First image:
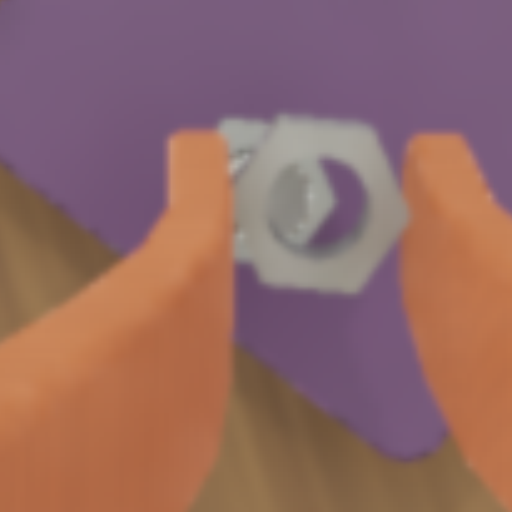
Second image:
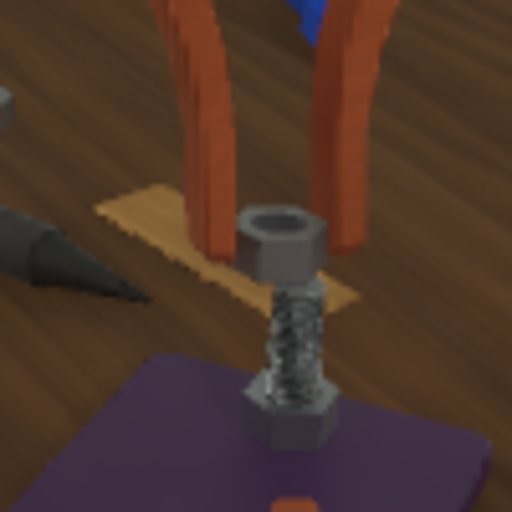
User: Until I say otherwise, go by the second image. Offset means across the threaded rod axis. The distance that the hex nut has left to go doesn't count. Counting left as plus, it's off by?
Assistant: 3.6 mm
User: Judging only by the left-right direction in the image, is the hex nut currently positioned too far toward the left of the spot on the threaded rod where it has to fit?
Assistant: Yes
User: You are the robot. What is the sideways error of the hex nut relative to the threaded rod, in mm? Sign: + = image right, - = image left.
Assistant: -3.6 mm
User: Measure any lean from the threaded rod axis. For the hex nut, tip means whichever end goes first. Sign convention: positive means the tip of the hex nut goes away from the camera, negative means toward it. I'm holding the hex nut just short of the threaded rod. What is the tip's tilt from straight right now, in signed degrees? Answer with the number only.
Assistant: -6.1
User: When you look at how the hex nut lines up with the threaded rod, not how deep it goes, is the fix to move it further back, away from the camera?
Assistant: Yes
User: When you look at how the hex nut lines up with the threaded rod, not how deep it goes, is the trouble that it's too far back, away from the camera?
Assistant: No
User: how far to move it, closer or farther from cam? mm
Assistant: farther, 1.3 mm
